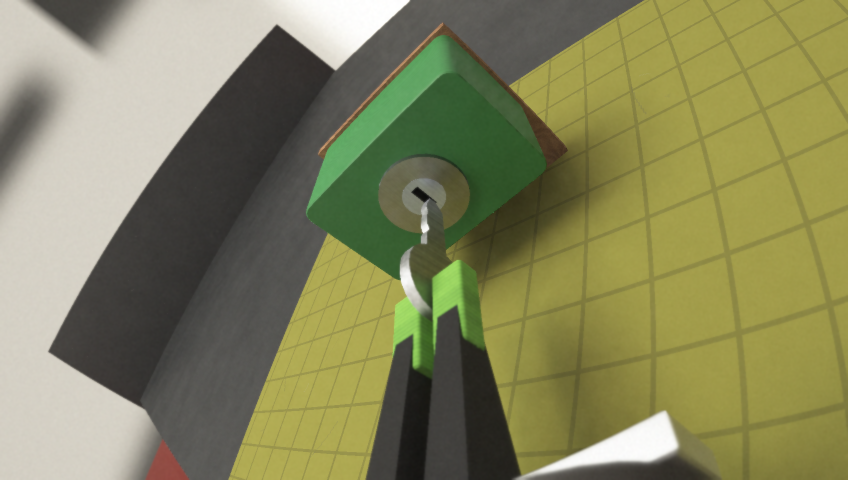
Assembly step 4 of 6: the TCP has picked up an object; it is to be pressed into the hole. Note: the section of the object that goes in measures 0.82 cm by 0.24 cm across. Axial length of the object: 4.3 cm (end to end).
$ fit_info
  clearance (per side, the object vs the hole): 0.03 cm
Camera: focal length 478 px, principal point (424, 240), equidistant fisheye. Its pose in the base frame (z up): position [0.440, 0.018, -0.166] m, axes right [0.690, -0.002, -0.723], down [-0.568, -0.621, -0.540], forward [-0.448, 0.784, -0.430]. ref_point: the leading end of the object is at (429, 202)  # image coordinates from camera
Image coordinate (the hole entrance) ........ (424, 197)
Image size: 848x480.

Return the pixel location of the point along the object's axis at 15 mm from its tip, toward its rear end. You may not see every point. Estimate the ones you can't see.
(432, 238)
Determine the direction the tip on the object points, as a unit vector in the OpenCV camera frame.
[-0.04, -0.73, 0.68]
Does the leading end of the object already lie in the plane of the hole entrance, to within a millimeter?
no
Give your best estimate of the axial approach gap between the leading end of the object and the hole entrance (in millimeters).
6.0
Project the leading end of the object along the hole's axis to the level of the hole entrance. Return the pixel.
(429, 192)
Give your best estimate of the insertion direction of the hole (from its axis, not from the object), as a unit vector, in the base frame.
[0.00, 1.00, 0.00]
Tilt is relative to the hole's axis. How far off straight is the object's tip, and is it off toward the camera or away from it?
9°, toward the camera
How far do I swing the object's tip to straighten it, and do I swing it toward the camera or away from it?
9°, away from the camera
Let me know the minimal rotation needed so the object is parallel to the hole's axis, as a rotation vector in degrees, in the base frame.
[-7, 0, 5]
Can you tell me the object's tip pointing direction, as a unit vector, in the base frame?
[0.08, 0.99, 0.13]
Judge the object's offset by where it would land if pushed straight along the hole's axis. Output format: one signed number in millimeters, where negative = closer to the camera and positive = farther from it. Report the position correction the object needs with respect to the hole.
1.8
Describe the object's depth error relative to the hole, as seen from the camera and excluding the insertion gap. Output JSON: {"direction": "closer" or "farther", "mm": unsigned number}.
{"direction": "closer", "mm": 1.8}
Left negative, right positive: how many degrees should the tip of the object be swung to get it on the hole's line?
2°
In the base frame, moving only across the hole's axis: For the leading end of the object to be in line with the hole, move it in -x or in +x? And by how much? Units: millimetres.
2.6 mm -x
